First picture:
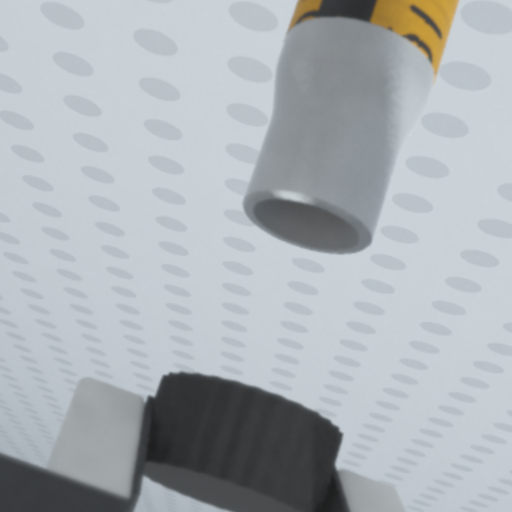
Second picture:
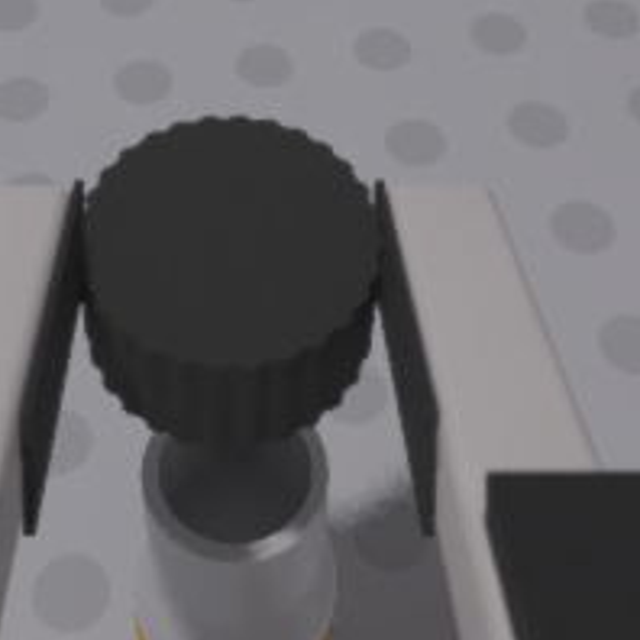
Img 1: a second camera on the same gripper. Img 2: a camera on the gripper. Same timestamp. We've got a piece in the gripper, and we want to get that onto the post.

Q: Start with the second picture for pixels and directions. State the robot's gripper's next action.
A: It's lined up and straight, so push it straight on.
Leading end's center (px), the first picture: (251, 408)
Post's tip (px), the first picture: (305, 225)
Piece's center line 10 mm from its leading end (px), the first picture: (230, 474)
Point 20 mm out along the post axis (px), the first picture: (266, 347)
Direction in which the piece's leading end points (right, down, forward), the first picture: [0.31, -0.91, 0.28]
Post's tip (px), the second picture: (235, 468)
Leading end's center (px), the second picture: (229, 315)
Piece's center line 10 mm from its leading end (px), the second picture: (229, 253)
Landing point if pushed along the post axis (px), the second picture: (229, 470)
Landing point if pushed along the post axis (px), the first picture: (310, 226)
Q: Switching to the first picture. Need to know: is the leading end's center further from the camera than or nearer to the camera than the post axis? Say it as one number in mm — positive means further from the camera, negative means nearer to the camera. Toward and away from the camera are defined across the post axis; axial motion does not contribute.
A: -0.1
